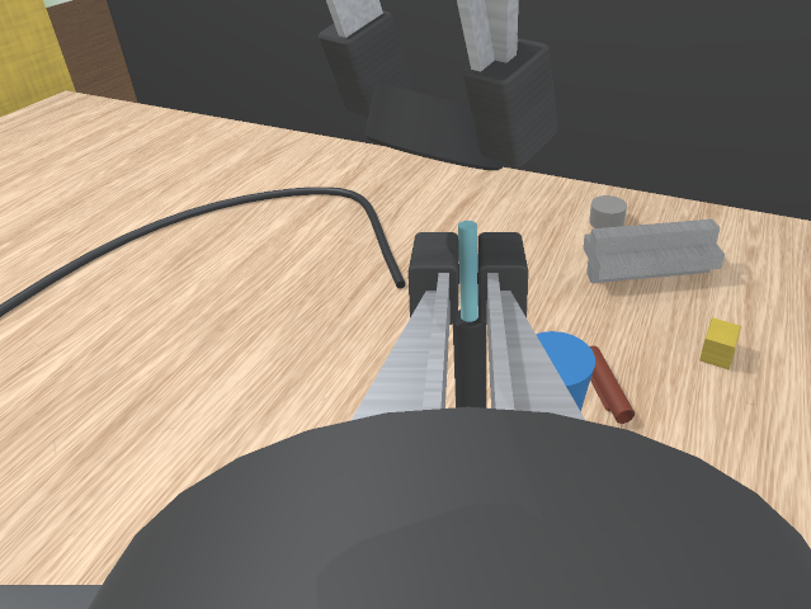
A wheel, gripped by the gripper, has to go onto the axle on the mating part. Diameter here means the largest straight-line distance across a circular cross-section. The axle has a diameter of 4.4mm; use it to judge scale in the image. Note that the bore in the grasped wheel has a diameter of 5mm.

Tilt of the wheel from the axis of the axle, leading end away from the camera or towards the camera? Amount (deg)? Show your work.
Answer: If it were straight, the wheel would be seen about 67° from end-on
It's seen about 86° from end-on
Its back end leans 86 - 67 = 19° away from the camera, so its leading end points towards the camera
So: 19° towards

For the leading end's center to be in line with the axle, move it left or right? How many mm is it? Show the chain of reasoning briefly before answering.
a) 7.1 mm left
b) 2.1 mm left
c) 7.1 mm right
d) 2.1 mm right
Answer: Leading end at (433,154), axle at (467,225)
Gap along the axis ≈ 17.3 mm
Pushed straight on, it lands at (436,223)
Its miss has a component of 30.6 px left
Scale that way ≈ 4.32 px/mm
Offset = 30.6 / 4.32 = 7.1 mm
So: c

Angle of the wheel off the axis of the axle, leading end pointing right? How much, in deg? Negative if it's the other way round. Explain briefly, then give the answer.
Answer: Leading end at (433,154)
10 mm back along its center line: (444,108)
If it were straight, that would be at (431,110)
The difference has a component of 12.4 px right
At about 4.68 px/mm, that's 12.4 / 4.68 = 2.6 mm
Its back end leans asin(2.6 / 10) = 15° that way, so its leading end points left
So: -15

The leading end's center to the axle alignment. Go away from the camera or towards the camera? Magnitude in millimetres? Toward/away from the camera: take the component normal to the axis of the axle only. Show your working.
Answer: Leading end at (433,154), axle at (467,225)
Gap along the axis ≈ 17.3 mm
Pushed straight on, it lands at (436,223)
Its miss has a component of 3.0 px away from the camera
Scale that way ≈ 2.12 px/mm
Offset = 3.0 / 2.12 = 1.4 mm
So: 1.4 mm towards

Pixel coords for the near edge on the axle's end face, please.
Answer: (467,229)

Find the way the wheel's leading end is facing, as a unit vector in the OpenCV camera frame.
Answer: [-0.24, 0.95, 0.18]
